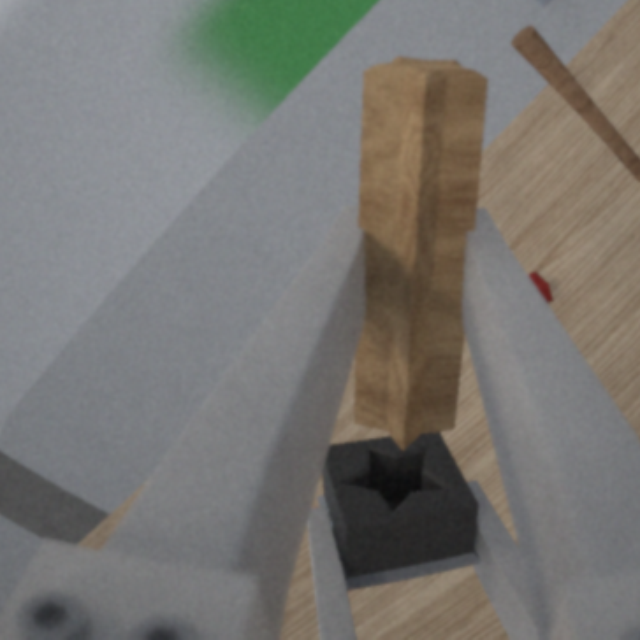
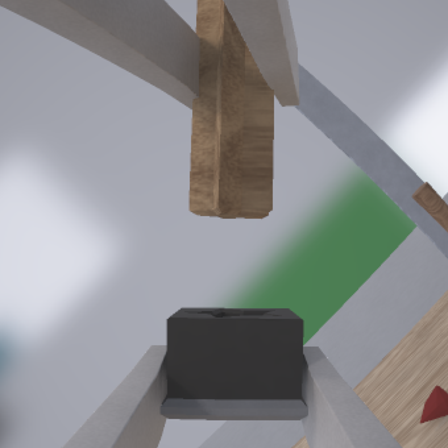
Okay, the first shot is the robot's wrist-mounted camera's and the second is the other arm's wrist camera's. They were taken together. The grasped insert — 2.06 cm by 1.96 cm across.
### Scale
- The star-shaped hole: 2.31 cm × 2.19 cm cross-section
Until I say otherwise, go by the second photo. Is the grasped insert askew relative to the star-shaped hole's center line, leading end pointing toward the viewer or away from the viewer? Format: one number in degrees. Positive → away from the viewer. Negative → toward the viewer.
1
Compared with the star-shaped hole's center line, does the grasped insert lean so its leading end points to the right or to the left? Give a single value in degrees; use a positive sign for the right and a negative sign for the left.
-1
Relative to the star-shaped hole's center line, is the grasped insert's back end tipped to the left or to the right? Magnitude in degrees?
right, 1°
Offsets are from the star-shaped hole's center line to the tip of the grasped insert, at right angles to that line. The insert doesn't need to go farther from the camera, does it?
Yes, it does.
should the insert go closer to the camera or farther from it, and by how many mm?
farther from the camera, 8.0 mm
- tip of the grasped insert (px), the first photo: (404, 421)
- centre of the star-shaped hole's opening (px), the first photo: (395, 474)
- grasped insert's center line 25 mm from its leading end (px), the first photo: (410, 323)
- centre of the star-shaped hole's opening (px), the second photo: (235, 312)
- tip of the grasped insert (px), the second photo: (233, 216)
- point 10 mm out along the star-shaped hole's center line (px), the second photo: (235, 273)
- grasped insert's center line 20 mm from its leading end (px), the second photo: (235, 135)
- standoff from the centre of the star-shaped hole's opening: 23.7 mm
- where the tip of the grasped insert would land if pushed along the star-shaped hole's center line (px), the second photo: (233, 315)
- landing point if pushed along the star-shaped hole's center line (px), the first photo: (403, 496)
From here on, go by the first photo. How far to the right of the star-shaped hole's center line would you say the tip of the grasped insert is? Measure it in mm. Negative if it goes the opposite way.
1.8
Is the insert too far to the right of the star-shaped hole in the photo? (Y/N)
Y
